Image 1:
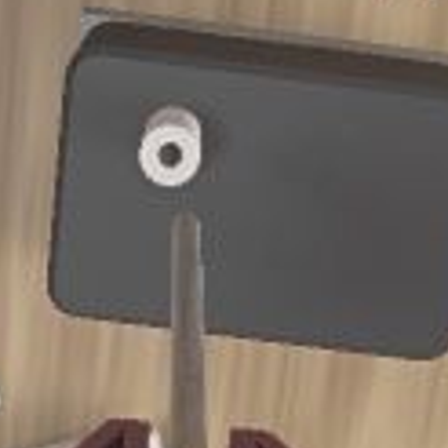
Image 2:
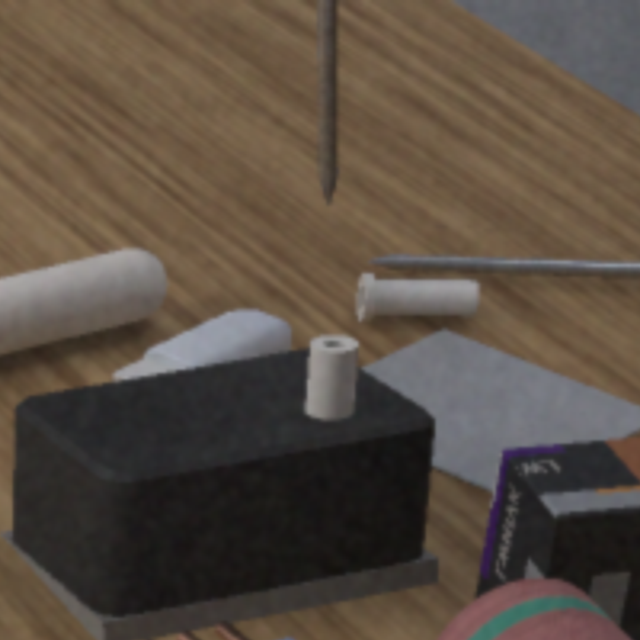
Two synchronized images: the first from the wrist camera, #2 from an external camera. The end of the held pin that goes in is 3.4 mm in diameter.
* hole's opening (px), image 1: (169, 155)
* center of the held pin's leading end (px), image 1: (185, 211)
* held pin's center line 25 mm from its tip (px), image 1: (186, 292)
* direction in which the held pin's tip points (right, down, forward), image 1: [0.03, -0.53, 0.85]
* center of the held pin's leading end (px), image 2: (328, 205)
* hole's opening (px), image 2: (334, 343)
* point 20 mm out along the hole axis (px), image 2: (342, 236)
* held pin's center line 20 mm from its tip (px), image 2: (327, 92)
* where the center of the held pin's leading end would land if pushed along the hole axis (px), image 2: (318, 344)
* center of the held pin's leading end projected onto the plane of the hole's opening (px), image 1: (189, 163)

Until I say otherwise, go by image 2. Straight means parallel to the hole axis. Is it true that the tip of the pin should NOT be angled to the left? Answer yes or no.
no

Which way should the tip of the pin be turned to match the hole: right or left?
Left

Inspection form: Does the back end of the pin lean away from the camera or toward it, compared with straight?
The back end leans 3° away from the camera.

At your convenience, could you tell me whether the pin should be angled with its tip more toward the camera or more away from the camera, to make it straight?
Away

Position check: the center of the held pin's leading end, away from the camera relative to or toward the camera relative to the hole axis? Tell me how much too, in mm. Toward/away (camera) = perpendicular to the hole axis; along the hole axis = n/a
1 mm toward

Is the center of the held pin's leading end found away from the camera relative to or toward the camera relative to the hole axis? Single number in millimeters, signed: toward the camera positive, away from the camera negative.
+1

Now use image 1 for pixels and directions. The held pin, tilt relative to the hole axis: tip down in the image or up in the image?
up

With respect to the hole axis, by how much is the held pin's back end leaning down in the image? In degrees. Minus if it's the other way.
+5

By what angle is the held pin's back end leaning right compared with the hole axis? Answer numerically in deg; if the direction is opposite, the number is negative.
+1

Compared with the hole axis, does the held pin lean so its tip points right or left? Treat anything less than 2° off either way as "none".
none
